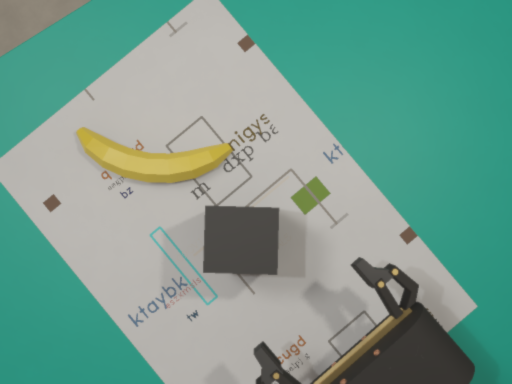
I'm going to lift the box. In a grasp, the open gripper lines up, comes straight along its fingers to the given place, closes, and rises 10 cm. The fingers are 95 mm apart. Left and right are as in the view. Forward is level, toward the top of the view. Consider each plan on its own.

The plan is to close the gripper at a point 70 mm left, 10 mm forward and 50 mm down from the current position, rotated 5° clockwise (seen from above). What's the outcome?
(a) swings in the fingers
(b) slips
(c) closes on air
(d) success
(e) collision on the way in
e

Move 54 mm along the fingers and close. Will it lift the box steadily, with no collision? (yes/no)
no
